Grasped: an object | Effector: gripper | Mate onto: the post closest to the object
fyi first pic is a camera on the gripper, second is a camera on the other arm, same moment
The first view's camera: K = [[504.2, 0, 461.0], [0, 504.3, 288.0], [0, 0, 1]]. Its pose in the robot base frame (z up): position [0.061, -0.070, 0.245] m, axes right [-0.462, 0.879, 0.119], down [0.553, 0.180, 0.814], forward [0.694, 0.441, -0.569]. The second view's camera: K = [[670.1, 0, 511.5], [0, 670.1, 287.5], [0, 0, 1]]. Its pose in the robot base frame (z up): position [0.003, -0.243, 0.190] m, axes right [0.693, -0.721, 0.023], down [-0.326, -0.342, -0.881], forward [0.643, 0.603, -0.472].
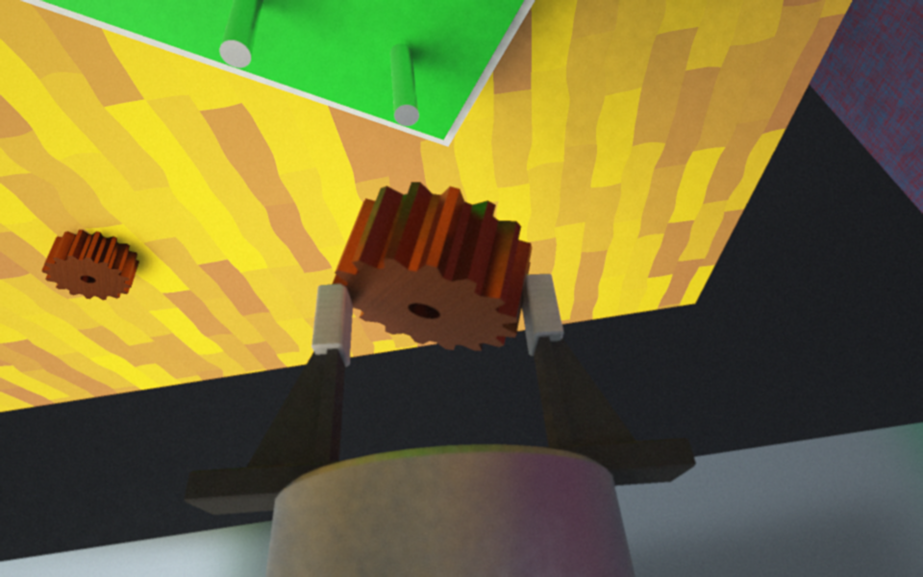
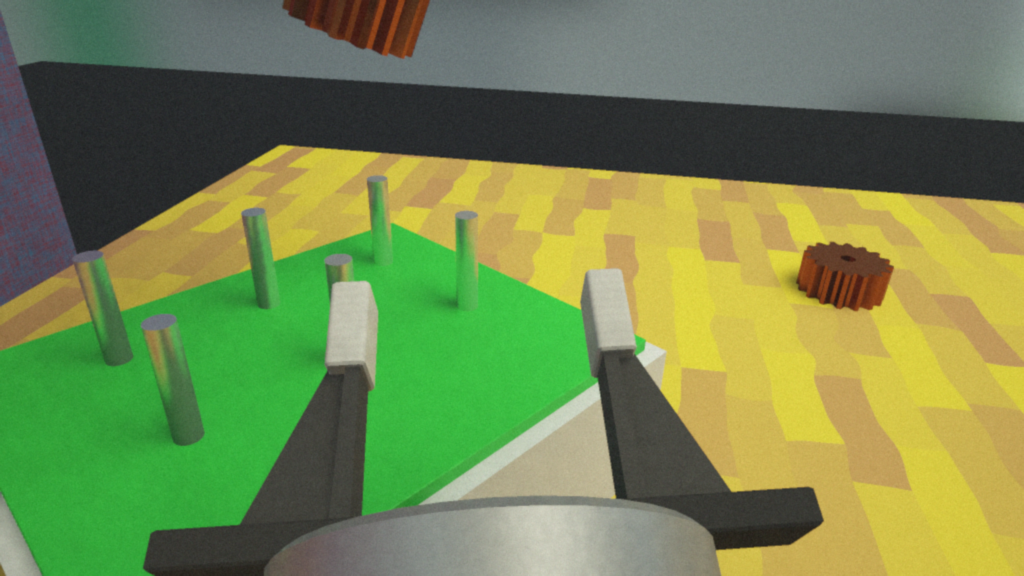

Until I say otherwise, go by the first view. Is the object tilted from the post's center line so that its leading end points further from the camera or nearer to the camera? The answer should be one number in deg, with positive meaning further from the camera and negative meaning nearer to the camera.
-7

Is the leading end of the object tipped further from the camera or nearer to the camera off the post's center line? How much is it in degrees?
nearer, 7°

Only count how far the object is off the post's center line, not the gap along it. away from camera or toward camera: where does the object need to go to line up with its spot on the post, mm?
toward camera, 0.8 mm

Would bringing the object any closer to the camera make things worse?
No

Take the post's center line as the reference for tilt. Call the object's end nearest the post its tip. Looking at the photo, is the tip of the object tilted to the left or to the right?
To the right.

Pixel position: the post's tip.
(406, 115)

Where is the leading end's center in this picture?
(444, 241)

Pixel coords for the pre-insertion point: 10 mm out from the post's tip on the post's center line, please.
(408, 134)

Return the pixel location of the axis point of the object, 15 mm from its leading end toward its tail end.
(430, 288)

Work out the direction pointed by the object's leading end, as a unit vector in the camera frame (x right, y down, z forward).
[0.22, -0.86, 0.45]

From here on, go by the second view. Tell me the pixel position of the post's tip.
(377, 178)

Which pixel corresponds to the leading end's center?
(349, 31)

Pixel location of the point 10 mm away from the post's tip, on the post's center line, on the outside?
(375, 154)

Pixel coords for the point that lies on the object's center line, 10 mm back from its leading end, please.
(356, 4)

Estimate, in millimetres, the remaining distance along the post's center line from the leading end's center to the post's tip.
56.6 mm

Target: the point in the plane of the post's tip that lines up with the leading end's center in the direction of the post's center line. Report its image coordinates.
(361, 176)

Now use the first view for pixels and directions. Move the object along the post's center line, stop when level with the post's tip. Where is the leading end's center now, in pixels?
(428, 115)

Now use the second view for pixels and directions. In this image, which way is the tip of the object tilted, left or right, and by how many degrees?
Left, 21 degrees
